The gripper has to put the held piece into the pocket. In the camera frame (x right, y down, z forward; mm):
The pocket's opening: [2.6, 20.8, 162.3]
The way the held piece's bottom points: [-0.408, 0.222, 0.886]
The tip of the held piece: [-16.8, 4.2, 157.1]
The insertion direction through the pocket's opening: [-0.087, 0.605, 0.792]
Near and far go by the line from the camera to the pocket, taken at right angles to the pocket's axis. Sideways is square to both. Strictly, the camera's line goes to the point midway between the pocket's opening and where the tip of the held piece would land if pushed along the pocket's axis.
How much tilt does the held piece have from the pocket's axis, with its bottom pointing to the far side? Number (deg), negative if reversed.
22

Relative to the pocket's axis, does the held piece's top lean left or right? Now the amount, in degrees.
right, 21°

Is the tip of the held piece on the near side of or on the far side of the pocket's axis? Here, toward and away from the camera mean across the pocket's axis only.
far side

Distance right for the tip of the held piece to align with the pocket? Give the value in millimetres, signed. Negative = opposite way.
21.0
